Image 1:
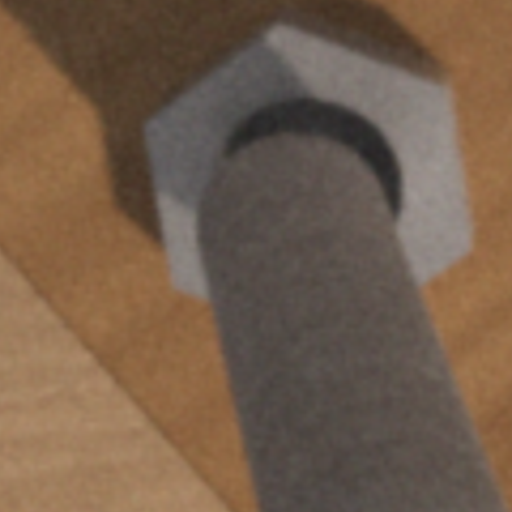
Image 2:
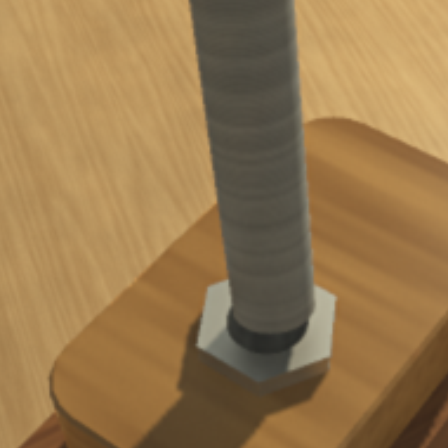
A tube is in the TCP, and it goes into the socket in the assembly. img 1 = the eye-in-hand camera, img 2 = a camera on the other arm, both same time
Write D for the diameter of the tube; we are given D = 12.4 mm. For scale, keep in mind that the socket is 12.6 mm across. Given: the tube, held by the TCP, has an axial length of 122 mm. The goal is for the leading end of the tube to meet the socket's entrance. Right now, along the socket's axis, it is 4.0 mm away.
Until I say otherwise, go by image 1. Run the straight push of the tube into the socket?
Not yet. Tilt the tube's tail end 11° left and 4° to the far side, pivoting on its tip. Shift the tube 1 mm to the near side. Then slide it straight in.
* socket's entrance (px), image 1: [307, 188]
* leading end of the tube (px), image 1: [291, 223]
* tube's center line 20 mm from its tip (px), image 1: [328, 343]
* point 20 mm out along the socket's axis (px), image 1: [276, 307]
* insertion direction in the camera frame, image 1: [0.00, -0.28, 0.96]
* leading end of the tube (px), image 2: [273, 305]
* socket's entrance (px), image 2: [267, 320]
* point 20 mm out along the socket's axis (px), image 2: [264, 228]
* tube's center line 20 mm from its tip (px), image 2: [261, 191]
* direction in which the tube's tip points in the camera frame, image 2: [0.08, 0.71, 0.70]
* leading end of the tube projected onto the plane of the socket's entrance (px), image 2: [274, 322]
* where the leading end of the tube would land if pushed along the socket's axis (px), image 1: [297, 201]
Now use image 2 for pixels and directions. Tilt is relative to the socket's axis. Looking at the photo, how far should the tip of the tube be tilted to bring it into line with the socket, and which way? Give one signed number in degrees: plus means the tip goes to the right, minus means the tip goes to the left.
-3°
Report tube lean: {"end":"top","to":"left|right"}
{"end":"top","to":"left"}
